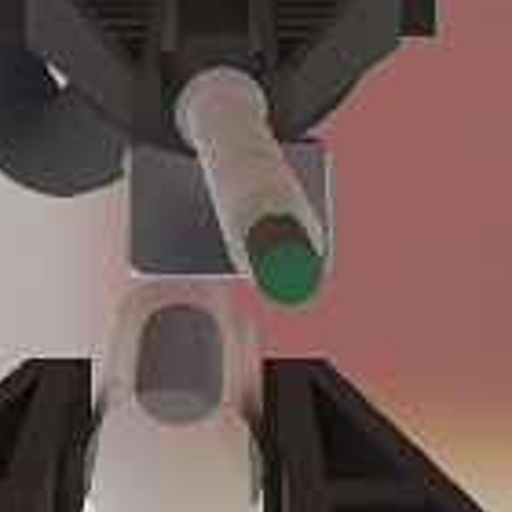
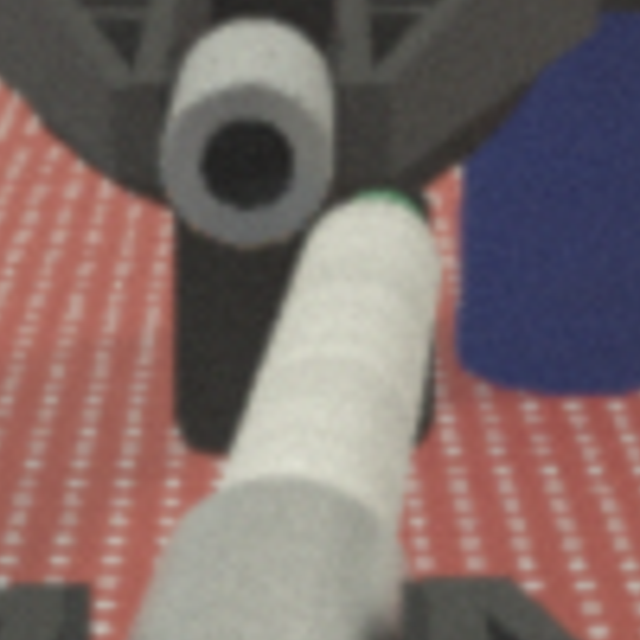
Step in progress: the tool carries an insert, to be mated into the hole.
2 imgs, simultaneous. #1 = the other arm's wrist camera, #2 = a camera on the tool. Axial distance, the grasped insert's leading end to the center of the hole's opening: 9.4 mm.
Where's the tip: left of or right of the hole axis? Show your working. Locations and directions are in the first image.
Tip at (289, 274), hole at (181, 342)
Gap along the axis ≈ 9.4 mm
Pushed straight in, it lands at (294, 309)
Its miss has a component of 114.0 px right
Scale that way ≈ 10.1 px/mm
Offset = 114.0 / 10.1 = 11.3 mm
Answer: right
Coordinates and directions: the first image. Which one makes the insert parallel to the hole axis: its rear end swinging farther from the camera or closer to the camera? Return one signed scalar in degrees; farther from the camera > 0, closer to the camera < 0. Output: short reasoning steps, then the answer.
Tip at (289, 274)
50 mm back along its center line: (236, 148)
If it were straight, that would be at (272, 146)
The difference has a component of 0.1 px farther from the camera
At about 6.84 px/mm, that's 0.1 / 6.84 = 0.0 mm
Its rear end leans asin(0.0 / 50) = 0° that way
Answer: 0
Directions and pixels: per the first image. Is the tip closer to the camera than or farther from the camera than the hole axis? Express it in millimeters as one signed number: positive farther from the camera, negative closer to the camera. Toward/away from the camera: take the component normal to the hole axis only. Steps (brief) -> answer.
Tip at (289, 274), hole at (181, 342)
Gap along the axis ≈ 9.4 mm
Pushed straight in, it lands at (294, 309)
Its miss has a component of 29.3 px closer to the camera
Scale that way ≈ 9.4 px/mm
Offset = 29.3 / 9.4 = 3.1 mm
Answer: -3.1
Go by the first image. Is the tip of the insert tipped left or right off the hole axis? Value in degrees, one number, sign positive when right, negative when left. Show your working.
Tip at (289, 274)
50 mm back along its center line: (236, 148)
If it were straight, that would be at (272, 146)
The difference has a component of 35.9 px left
At about 7.1 px/mm, that's 35.9 / 7.1 = 5.1 mm
Its rear end leans asin(5.1 / 50) = 6° that way, so its tip points right
Answer: 6
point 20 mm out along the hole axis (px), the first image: (186, 269)
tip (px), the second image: (381, 233)
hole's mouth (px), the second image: (247, 164)
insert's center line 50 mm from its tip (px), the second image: (322, 457)
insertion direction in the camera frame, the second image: [-0.03, -0.24, 0.97]
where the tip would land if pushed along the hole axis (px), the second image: (378, 202)
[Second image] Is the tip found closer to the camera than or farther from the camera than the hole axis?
farther
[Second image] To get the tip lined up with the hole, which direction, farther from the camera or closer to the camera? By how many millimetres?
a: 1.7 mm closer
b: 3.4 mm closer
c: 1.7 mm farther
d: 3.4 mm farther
b
